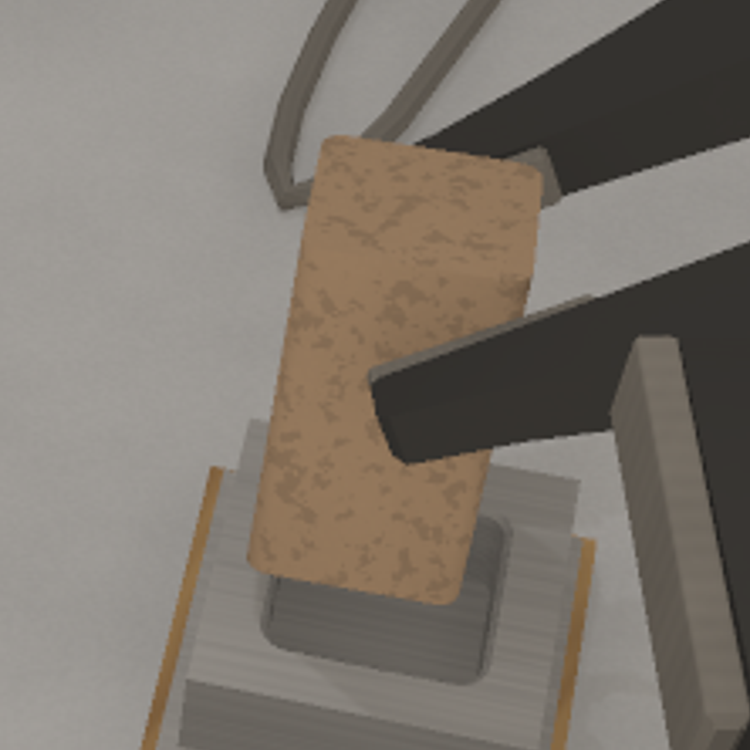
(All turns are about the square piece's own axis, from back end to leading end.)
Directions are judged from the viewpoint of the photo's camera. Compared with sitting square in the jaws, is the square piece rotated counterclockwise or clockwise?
clockwise
